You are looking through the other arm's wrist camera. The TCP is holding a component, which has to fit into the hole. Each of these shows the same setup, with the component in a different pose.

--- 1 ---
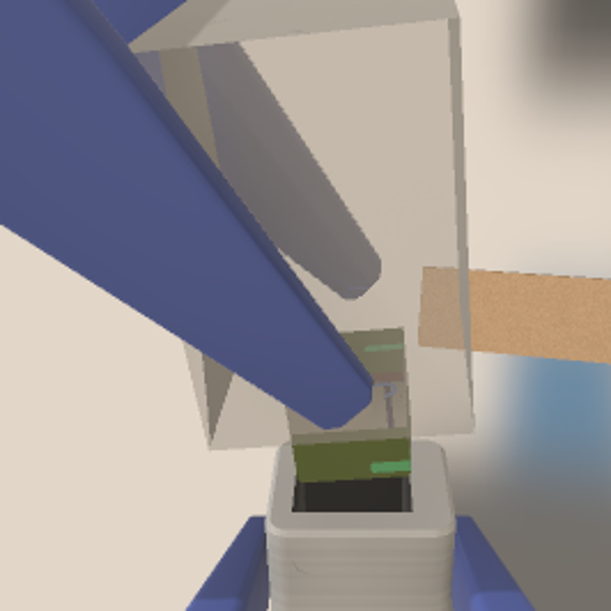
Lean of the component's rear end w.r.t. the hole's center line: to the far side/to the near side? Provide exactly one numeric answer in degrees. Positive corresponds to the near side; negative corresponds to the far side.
2
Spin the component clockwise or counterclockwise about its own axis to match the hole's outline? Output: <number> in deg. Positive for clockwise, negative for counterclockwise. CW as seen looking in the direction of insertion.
-2
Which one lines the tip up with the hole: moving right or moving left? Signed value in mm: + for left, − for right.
0.9

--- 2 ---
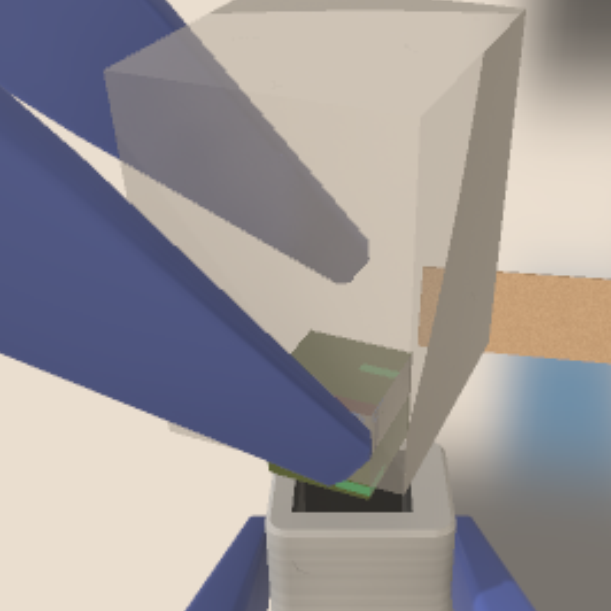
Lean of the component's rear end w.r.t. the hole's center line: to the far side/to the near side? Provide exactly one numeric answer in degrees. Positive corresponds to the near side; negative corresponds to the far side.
9
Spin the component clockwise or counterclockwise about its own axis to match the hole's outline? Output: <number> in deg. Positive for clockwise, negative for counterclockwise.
-22
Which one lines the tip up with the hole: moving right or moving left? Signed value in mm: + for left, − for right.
-2.4

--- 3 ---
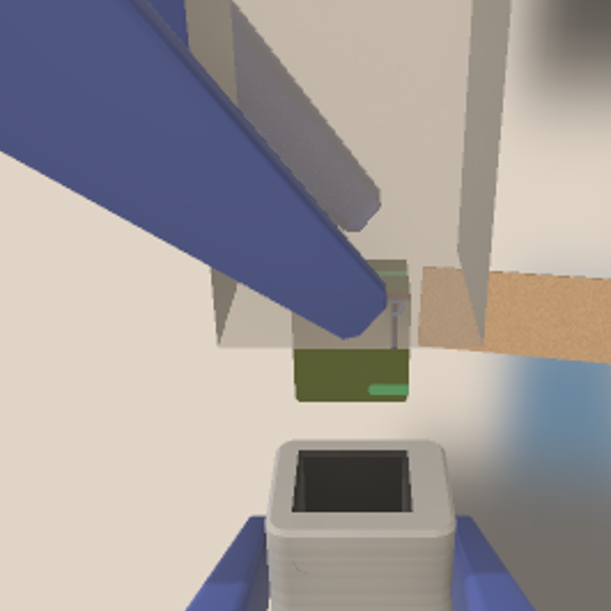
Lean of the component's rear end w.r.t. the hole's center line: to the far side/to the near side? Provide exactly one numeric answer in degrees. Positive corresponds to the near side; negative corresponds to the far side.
0
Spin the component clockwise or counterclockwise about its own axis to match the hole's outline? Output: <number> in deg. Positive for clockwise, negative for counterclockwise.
0
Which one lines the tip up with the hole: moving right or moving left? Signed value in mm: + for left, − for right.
0.0

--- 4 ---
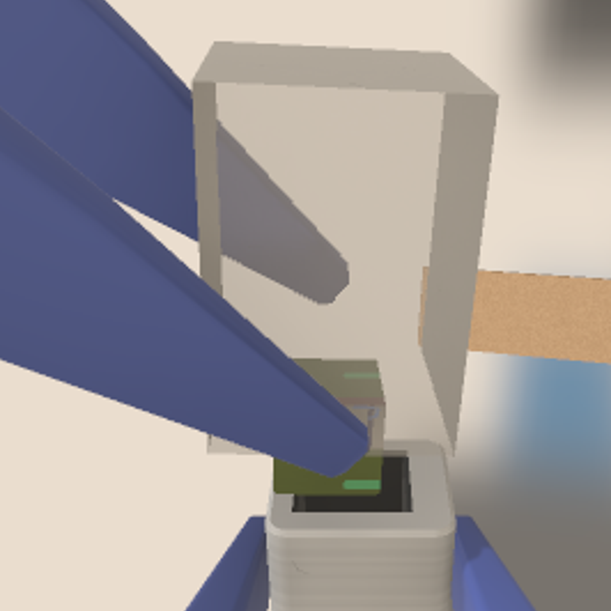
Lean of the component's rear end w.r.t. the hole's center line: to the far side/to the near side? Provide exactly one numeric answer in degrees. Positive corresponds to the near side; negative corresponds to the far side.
-1
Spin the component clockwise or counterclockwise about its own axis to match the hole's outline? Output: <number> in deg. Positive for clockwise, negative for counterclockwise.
4
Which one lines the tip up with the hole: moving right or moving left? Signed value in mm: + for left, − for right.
-5.7

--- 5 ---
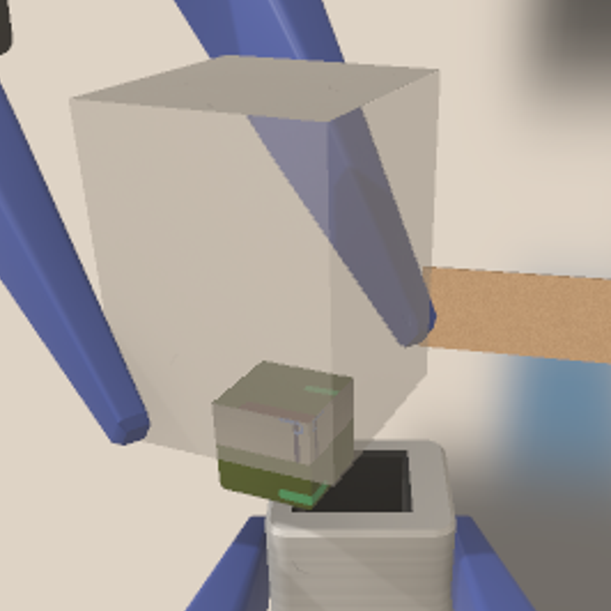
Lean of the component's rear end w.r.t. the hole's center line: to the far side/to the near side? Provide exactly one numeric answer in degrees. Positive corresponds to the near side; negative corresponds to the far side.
0
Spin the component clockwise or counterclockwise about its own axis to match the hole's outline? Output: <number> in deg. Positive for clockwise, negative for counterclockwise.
-23
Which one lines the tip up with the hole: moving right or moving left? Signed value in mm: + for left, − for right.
-13.2
